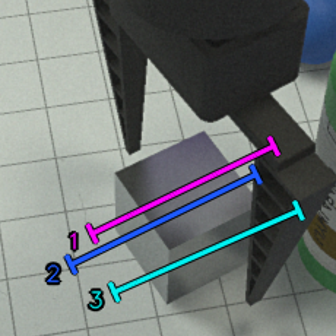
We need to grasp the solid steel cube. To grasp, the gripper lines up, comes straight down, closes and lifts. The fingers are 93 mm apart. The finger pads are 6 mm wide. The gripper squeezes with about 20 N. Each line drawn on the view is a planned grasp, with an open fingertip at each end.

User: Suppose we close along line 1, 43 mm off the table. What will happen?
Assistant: It's held firmly, and lifts cleanly.
